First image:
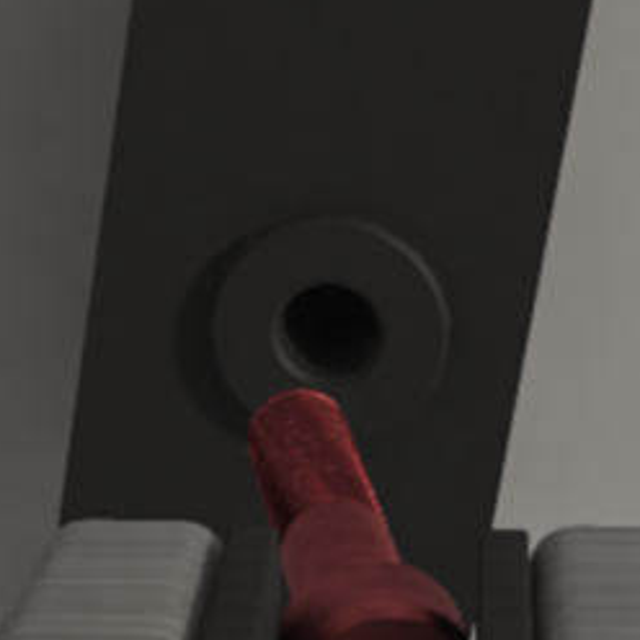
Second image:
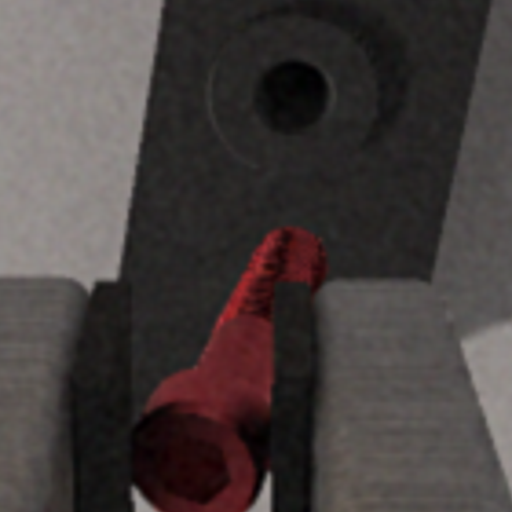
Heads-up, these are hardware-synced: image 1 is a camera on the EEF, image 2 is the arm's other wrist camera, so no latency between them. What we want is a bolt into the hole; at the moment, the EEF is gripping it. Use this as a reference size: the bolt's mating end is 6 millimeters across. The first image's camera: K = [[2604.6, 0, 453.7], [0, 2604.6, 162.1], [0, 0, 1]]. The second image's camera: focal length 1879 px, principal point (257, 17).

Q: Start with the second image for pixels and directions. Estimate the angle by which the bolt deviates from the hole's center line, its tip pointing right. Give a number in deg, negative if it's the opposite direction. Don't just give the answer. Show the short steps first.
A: Tip at (293, 258)
30 mm back along its center line: (205, 442)
If it were straight, that would be at (298, 446)
The difference has a component of 92.3 px left
At about 15.11 px/mm, that's 92.3 / 15.11 = 6.1 mm
Its back end leans asin(6.1 / 30) = 12° that way, so its tip points right
Answer: 12

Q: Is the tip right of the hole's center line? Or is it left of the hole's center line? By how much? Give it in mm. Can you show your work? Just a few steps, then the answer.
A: Tip at (293, 258), hole at (294, 96)
Gap along the axis ≈ 28.6 mm
Pushed straight in, it lands at (290, 135)
Its miss has a component of 4.8 px left
Scale that way ≈ 10.47 px/mm
Offset = 4.8 / 10.47 = 0.5 mm
Answer: Left, 0.5 mm

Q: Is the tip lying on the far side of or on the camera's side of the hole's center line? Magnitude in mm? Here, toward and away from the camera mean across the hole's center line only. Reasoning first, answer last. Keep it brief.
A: The second image: tip at (293, 258), hole at (294, 96)
The first image: tip at (297, 434), hole at (328, 334)
Let g be the gap along the axis, d the offset away from the second image's camera, and s the offset to the right in the second image
s ≈ -0.5 mm
In the second image it looks 13.1 mm out along the axis: 0.33 g + 0.94 d = 13.1
In the first image it looks 6.1 mm out along the axis: 0.34 g - 0.91 d + 0.23 s = 6.1
Solving: g = 28.7 mm, d = 3.9 mm
Answer: Far side, 3.9 mm
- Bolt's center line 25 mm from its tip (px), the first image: (358, 618)
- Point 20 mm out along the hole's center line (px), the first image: (304, 441)
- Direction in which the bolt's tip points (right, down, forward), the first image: [-0.18, -0.26, 0.95]
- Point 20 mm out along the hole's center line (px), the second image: (296, 174)
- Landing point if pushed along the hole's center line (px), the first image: (332, 280)

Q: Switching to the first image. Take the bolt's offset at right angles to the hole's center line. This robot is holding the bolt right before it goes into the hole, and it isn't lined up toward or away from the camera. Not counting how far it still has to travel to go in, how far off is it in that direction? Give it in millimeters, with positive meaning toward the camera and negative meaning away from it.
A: +3.9 mm
